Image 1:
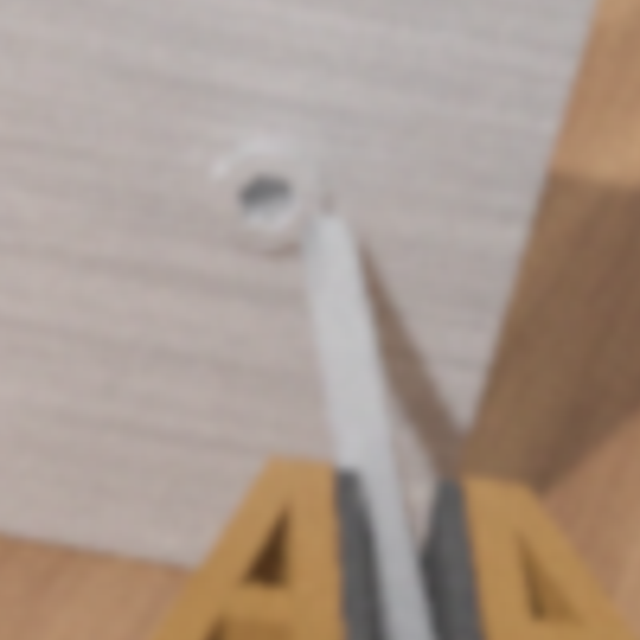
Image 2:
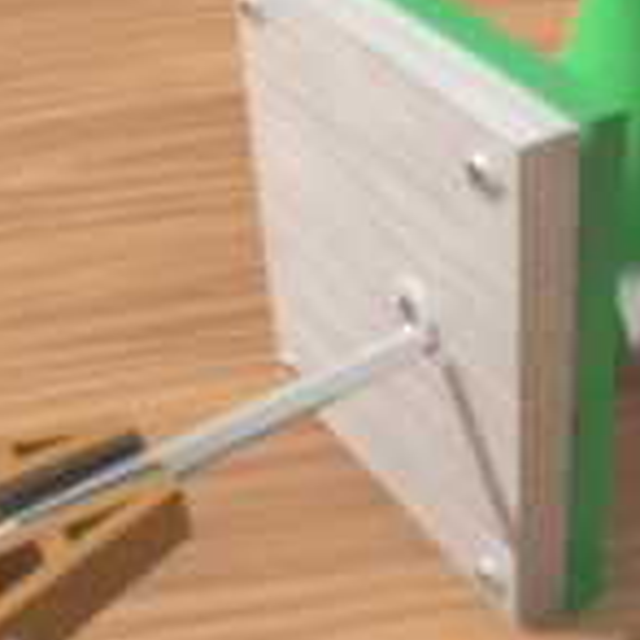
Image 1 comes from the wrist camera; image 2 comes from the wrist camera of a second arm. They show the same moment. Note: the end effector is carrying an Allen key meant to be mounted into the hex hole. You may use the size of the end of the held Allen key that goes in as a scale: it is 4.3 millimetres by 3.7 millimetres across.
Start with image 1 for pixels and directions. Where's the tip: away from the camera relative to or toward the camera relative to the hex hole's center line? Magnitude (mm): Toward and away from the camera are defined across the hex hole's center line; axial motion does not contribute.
Away, 2 mm
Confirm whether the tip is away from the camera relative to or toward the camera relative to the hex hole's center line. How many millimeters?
Away, 2 mm
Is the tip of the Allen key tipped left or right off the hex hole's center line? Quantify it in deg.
Left, 3°
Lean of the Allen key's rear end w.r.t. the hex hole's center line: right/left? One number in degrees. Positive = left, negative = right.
-3
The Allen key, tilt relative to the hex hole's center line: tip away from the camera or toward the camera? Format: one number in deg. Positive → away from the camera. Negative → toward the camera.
-1
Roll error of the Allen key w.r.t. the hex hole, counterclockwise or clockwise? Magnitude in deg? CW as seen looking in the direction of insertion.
Can't tell exactly from this view: probably between 21° clockwise and 10° counterclockwise. I'd look again from closer, or from another side.
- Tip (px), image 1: (325, 235)
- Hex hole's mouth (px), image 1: (267, 200)
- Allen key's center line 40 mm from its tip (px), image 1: (392, 576)
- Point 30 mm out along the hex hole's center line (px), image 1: (278, 427)
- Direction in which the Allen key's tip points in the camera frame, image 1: [-0.01, -0.38, 0.92]
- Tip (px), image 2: (409, 347)
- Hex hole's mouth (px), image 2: (408, 315)
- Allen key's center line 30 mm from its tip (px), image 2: (186, 453)
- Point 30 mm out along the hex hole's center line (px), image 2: (183, 410)
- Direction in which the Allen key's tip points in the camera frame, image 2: [0.78, -0.46, 0.43]
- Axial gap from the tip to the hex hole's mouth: 3 mm
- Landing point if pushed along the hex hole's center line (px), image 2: (429, 338)
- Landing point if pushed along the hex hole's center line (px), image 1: (324, 216)
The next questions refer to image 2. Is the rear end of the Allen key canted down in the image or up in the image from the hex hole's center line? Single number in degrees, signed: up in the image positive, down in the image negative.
-2
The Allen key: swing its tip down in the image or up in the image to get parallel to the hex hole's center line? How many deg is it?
Down, 2°
